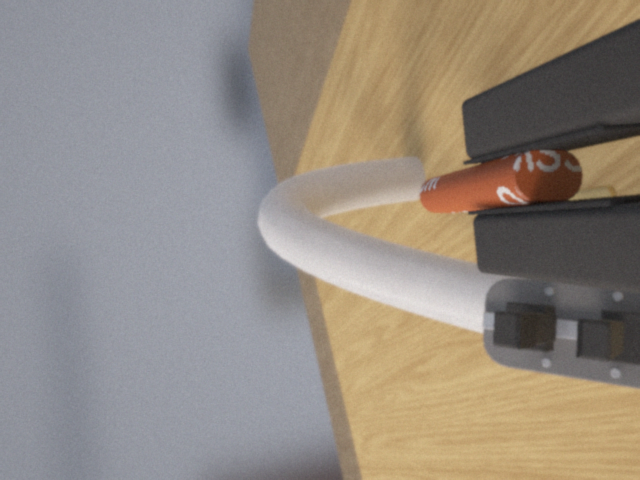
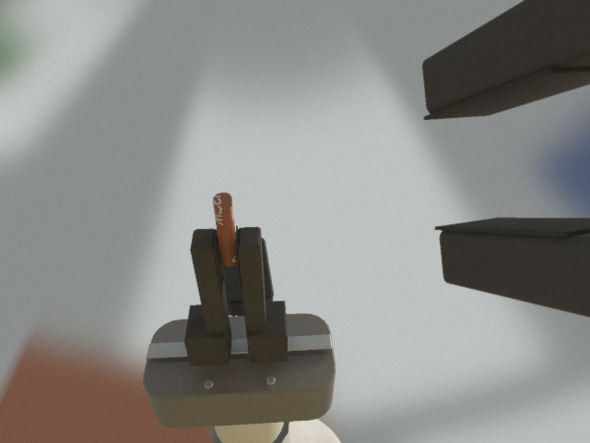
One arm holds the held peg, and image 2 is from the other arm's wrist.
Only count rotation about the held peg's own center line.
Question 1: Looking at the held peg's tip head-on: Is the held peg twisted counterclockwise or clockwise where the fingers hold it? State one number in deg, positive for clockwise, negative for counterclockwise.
-5
